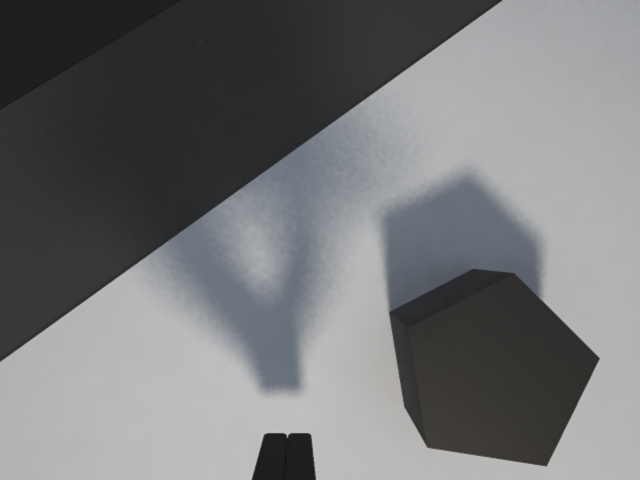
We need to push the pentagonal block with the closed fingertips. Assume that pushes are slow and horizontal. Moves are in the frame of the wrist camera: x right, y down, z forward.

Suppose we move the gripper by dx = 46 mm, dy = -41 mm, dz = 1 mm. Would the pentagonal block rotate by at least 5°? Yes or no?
Yes

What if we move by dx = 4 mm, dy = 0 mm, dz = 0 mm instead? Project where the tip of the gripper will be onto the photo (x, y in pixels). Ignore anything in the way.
(301, 458)

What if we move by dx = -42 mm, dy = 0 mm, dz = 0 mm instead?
(148, 458)

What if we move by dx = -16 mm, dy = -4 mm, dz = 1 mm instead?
(237, 443)

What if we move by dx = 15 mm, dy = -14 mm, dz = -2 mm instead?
(337, 414)
